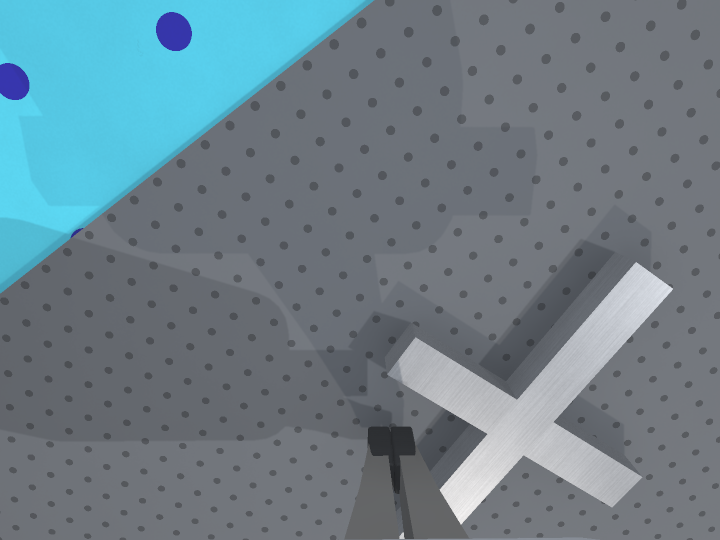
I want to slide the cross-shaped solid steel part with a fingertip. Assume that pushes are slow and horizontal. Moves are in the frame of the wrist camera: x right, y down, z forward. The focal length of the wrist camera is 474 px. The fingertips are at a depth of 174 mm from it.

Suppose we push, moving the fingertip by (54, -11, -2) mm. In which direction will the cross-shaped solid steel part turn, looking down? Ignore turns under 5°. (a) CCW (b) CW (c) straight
c
